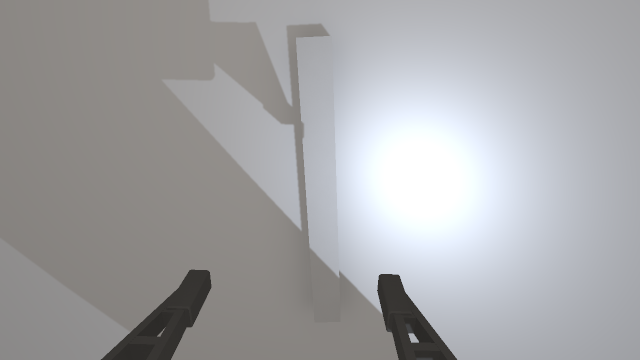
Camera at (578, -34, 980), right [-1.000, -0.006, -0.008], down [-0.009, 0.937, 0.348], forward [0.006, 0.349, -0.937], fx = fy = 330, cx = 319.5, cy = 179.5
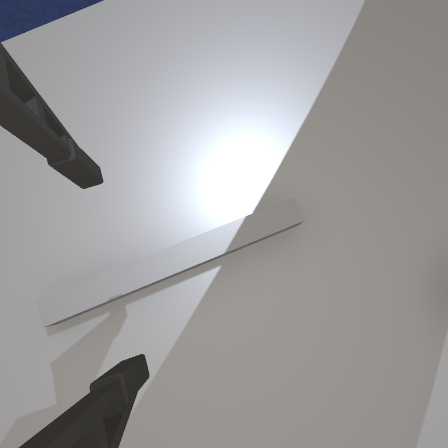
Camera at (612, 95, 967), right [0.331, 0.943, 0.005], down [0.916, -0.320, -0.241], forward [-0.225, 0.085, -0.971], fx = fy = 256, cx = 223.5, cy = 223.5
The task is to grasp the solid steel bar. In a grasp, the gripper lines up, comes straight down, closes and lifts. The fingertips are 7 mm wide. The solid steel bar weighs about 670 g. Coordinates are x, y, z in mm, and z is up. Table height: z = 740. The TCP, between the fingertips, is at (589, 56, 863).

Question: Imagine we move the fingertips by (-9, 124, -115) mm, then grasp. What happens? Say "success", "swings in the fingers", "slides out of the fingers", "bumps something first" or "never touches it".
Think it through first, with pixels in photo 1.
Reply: Open fingertips: (277, 313) and (358, 315)
Their height above the table: 8 mm
Way in: clear.
The fingers overlap it by 9 mm from their tips.
Width at the pads: 22 mm
Once gripped, the pads press on it head-on.
Weight: about 670 g
Center of mass: (321, 197), 112 mm horizontally from the middle of where it's gripped
That's more twist than the pads can resist.
Answer: swings in the fingers
